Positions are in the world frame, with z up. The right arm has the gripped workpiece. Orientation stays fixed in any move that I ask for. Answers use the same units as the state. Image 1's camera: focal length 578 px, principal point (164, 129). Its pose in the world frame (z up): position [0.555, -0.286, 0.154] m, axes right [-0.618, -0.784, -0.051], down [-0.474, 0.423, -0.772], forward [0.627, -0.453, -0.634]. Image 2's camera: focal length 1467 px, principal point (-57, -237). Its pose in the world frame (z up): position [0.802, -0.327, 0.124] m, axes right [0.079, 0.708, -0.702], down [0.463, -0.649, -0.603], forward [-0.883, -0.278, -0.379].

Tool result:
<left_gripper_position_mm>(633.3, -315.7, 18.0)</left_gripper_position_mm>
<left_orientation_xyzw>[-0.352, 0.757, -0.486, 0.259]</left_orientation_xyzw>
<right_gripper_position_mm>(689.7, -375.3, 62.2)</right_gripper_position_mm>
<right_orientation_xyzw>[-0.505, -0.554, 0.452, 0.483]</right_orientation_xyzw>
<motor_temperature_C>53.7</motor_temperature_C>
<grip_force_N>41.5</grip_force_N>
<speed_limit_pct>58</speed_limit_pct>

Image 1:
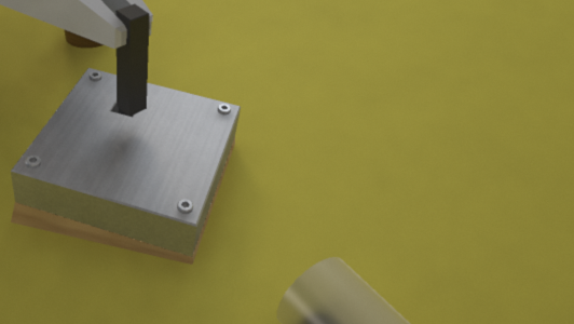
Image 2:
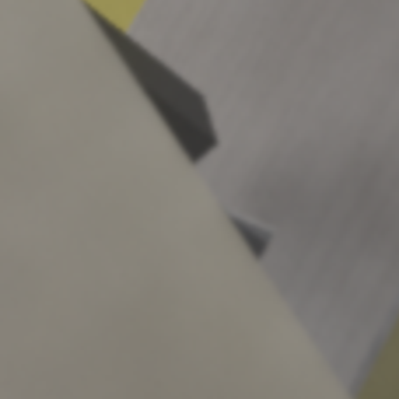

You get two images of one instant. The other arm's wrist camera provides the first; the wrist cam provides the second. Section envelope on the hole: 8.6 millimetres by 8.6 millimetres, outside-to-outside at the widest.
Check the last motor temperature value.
53.7 C
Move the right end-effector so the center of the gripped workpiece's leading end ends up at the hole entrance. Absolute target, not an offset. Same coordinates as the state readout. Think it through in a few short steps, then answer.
Now at (689.7, -375.3, 62.2)
Move by (8.9, -3.0, -6.1)
x: 689.7 + 8.9 = 698.6
y: -375.3 - 3.0 = -378.3
z: 62.2 - 6.1 = 56.1
Answer: (698.6, -378.3, 56.1)
